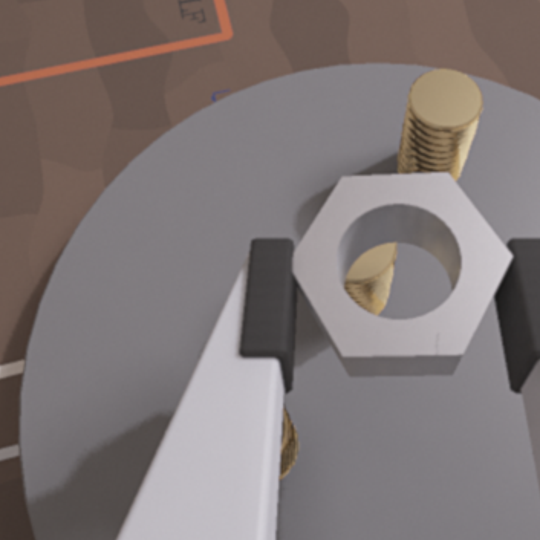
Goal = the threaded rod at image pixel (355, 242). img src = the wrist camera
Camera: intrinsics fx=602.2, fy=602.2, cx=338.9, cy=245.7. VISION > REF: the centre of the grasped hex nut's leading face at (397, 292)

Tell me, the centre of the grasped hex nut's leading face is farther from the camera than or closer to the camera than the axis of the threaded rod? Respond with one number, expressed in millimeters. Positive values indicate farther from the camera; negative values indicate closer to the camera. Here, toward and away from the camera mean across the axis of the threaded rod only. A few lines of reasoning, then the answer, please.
Leading end at (397, 292), threaded rod at (355, 242)
Gap along the axis ≈ 13.8 mm
Pushed straight on, it lands at (390, 319)
Its miss has a component of 70.9 px closer to the camera
Scale that way ≈ 5.23 px/mm
Offset = 70.9 / 5.23 = 13.6 mm
So: -13.6

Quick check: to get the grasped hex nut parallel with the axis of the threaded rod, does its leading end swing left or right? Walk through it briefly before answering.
Leading end at (397, 292)
10 mm back along its center line: (398, 269)
If it were straight, that would be at (403, 267)
The difference has a component of 5.3 px left
At about 7.3 px/mm, that's 5.3 / 7.3 = 0.7 mm
Its upper end leans asin(0.7 / 10) = 4° that way, so its leading end points right
So: Left

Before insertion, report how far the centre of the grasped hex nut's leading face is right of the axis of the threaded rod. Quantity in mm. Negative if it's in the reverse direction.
8.0

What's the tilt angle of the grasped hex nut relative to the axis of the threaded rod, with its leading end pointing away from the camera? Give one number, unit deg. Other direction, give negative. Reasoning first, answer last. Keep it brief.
If it were straight, the grasped hex nut would be seen about 20° from end-on
It's seen about 19° from end-on
Its upper end leans 20 - 19 = 1° closer to the camera, so its leading end points farther from the camera
So: 1

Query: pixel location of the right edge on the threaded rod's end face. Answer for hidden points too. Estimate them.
(394, 248)

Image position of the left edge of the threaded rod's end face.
(316, 237)

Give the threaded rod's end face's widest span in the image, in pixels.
79

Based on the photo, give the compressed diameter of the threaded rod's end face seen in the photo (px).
71

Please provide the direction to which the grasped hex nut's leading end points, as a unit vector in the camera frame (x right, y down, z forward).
[0.08, 0.39, 0.92]

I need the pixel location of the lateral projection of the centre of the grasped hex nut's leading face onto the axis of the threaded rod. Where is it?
(357, 207)

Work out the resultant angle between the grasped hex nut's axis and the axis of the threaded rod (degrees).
4
